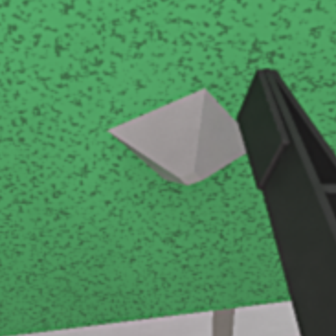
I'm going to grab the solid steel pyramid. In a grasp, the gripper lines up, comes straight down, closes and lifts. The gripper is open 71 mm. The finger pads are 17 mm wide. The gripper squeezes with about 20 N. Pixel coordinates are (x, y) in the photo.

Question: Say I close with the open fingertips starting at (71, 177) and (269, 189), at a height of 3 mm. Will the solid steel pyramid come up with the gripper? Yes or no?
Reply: No
